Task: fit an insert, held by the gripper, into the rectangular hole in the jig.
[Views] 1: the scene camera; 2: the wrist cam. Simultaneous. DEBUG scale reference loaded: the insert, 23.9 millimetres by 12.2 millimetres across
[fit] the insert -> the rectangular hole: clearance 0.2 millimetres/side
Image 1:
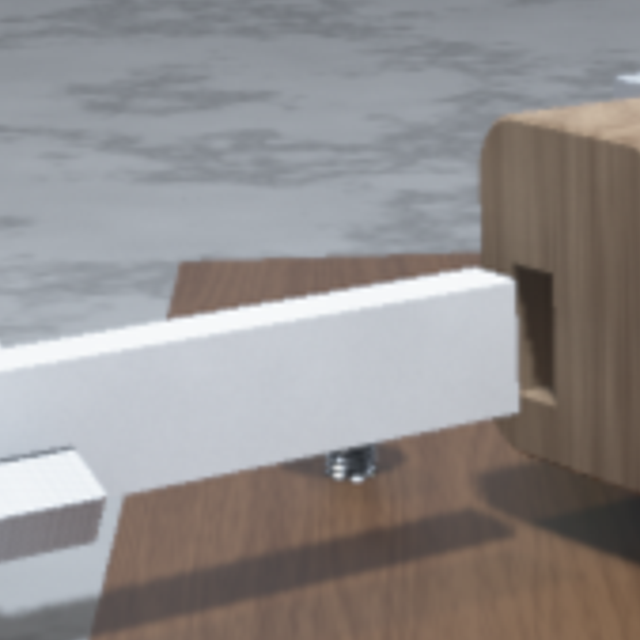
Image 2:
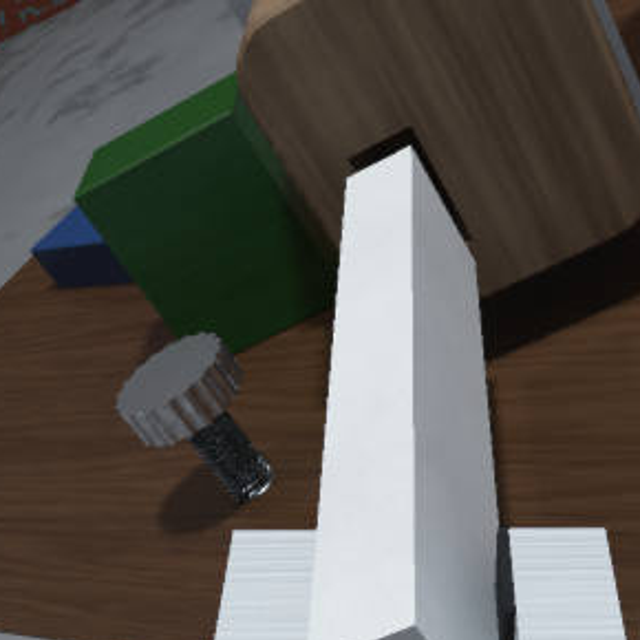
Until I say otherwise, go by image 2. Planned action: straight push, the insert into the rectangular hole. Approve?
Yes. It's lined up and straight, so guide it straight in.
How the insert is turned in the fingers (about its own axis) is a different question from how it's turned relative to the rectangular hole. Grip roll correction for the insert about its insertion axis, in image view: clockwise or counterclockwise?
clockwise
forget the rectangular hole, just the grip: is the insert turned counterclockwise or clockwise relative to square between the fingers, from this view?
counterclockwise
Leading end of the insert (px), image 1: (497, 340)
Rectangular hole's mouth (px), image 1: (533, 334)
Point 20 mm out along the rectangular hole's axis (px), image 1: (440, 351)
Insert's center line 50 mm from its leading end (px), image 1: (249, 387)
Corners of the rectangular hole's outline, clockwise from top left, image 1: (511, 262), (553, 273), (556, 406), (515, 393)
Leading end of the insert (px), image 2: (412, 220)
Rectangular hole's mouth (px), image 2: (412, 201)
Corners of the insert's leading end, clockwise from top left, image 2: (346, 178), (410, 145), (475, 261), (413, 290)
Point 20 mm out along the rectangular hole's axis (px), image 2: (412, 254)
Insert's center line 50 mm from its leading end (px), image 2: (413, 379)
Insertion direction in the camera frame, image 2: [-0.01, -0.63, 0.77]
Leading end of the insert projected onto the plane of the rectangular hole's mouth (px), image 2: (412, 200)
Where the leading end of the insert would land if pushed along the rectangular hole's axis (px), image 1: (534, 333)
